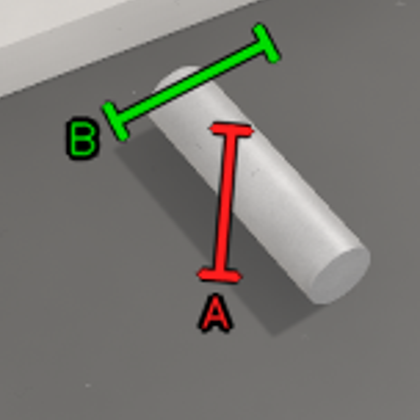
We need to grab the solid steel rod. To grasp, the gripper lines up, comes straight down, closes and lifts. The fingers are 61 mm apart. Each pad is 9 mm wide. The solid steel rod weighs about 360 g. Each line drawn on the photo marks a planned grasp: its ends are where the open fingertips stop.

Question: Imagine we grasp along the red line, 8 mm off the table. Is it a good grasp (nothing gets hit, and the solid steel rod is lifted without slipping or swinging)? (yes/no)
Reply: no
